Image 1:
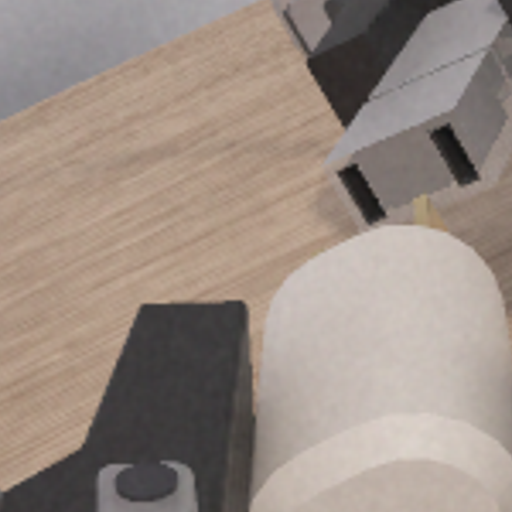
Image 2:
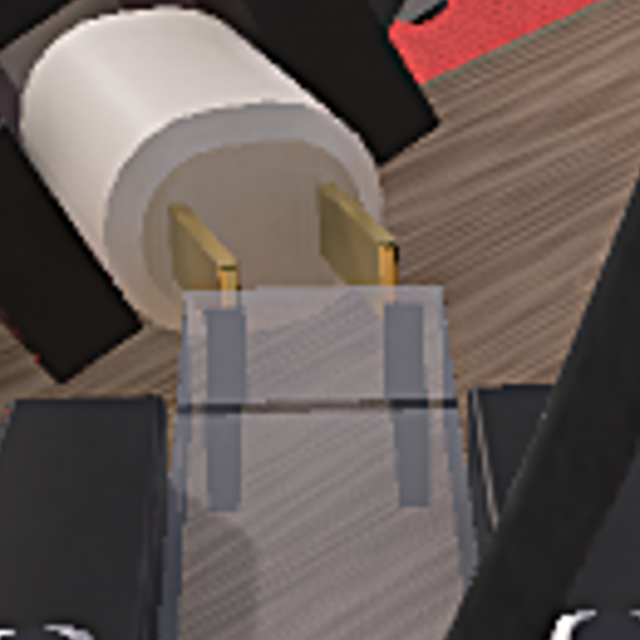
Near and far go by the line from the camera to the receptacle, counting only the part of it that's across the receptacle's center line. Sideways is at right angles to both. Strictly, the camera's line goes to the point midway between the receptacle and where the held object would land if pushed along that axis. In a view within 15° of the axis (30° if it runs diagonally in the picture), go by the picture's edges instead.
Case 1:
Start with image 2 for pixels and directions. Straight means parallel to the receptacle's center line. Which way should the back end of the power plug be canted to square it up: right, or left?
It should be canted right.
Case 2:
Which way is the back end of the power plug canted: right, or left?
It's canted left.
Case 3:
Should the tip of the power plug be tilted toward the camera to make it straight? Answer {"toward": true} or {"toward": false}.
{"toward": false}
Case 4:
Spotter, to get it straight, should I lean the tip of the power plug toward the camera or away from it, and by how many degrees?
Away from the camera, 4.4°
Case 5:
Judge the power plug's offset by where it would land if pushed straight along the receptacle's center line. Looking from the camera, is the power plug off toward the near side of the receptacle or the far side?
Far side
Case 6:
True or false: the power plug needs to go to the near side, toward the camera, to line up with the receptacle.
True
